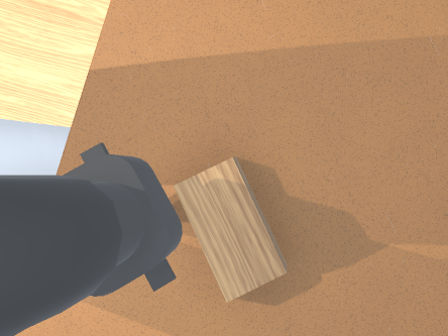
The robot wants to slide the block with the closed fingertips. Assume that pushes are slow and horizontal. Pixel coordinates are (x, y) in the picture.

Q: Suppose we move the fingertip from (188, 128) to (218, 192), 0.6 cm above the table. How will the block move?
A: It slides along with almost no turn.
